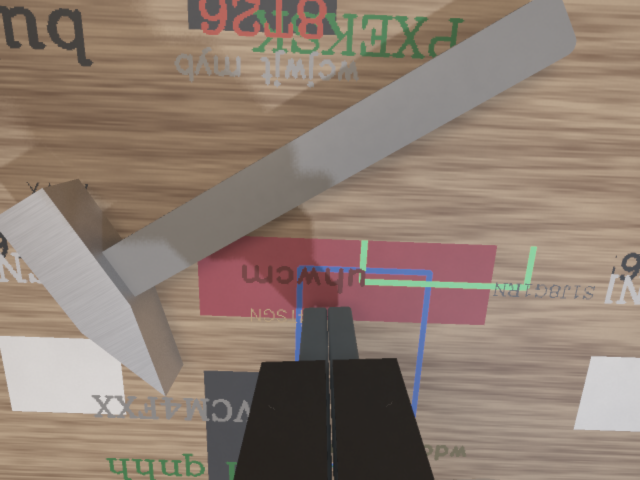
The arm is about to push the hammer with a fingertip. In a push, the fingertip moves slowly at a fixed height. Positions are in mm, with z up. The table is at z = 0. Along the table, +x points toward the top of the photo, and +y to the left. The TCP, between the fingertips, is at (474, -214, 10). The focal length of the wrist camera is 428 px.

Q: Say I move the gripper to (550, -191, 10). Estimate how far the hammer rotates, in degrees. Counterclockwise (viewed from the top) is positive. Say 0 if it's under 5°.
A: 26

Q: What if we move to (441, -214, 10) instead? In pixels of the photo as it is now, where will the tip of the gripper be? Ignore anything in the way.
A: (327, 389)

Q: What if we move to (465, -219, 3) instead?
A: (338, 331)

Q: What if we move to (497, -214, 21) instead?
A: (328, 277)

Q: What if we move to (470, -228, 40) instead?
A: (369, 370)
